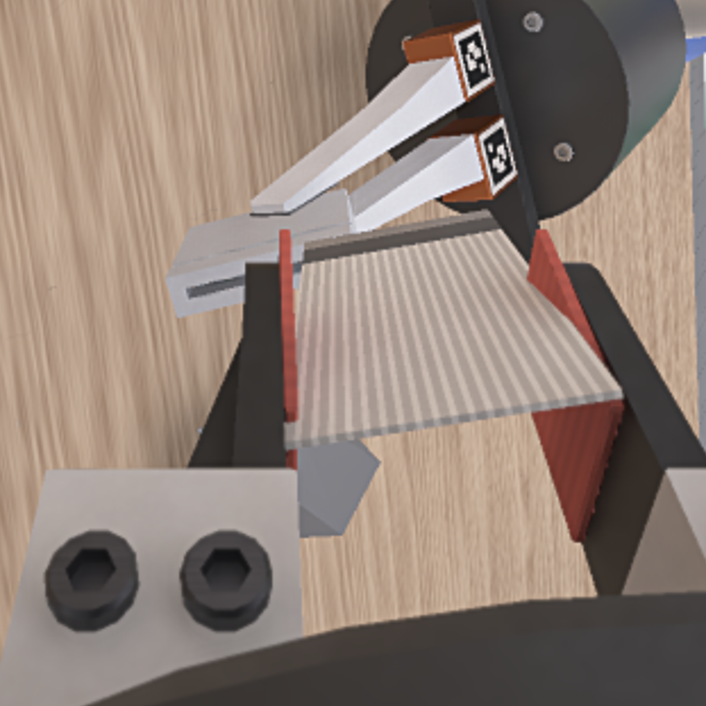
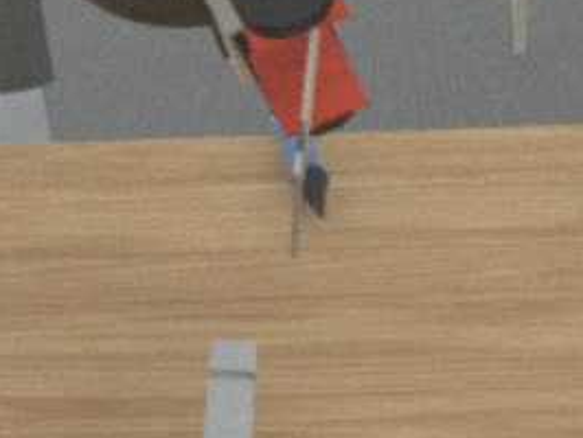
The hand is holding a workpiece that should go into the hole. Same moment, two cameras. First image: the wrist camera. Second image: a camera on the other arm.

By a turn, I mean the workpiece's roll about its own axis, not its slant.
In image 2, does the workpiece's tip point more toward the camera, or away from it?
toward
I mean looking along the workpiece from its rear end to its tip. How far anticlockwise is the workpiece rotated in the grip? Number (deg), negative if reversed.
+12
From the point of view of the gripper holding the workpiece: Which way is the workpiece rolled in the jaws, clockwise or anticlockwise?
anticlockwise
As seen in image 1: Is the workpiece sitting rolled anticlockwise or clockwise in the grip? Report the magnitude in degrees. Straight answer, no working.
12 degrees anticlockwise
